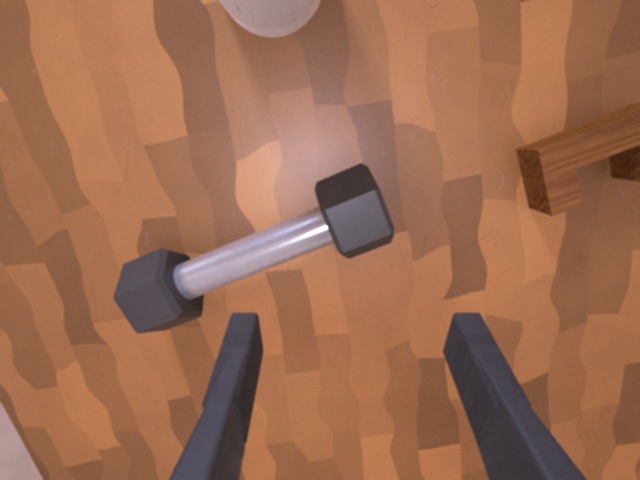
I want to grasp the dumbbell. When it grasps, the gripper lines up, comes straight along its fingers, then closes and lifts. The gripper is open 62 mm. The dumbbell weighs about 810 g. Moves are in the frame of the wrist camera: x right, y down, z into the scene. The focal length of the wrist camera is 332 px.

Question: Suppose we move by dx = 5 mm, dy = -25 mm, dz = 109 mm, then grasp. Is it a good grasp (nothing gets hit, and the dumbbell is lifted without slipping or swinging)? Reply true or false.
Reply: false

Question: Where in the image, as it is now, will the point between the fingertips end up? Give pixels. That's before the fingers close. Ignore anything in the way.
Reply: (343, 249)

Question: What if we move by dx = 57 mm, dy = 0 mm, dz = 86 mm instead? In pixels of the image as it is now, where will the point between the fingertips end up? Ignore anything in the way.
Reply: (435, 292)

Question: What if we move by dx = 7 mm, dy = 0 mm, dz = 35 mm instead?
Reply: (360, 310)

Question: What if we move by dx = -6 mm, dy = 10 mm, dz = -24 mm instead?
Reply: (340, 398)
